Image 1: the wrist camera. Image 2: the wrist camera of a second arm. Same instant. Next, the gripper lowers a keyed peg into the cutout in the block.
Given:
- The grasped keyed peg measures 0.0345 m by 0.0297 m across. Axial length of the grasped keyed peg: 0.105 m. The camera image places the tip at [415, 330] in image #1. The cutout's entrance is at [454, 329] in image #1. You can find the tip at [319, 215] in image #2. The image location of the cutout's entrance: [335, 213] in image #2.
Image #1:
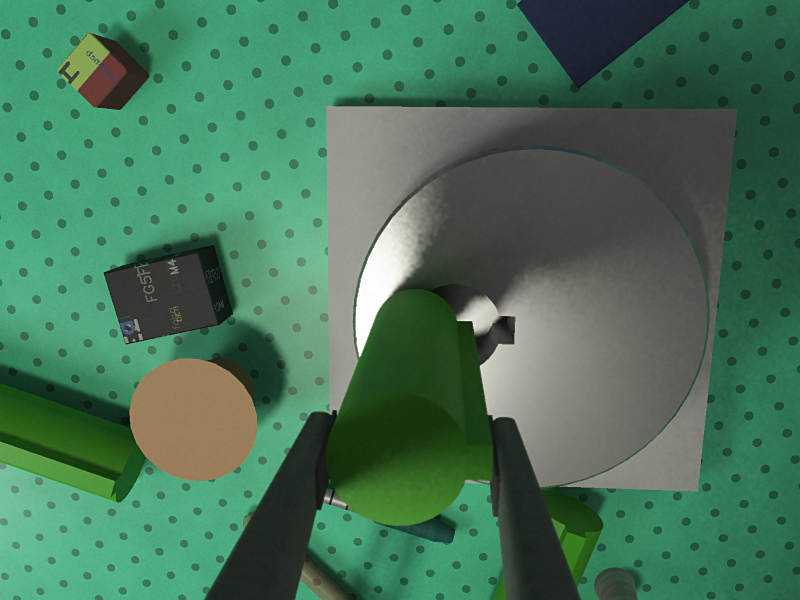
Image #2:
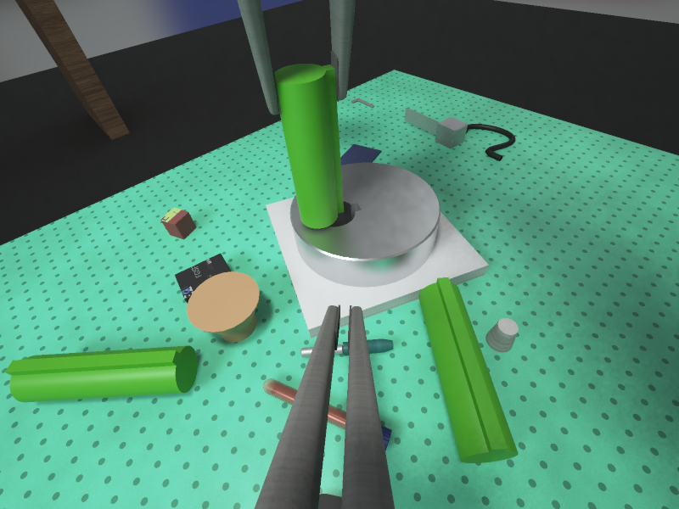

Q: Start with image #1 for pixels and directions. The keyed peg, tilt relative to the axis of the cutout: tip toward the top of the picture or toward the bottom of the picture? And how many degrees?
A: 0 degrees
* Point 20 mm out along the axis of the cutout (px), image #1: [455, 344]
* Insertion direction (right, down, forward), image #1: [0.06, -0.21, 0.98]
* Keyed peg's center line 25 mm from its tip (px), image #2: [315, 190]
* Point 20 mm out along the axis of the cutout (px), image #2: [333, 193]
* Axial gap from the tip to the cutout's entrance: 3 mm
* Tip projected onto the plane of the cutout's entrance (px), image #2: [319, 218]
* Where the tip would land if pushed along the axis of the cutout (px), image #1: [415, 328]
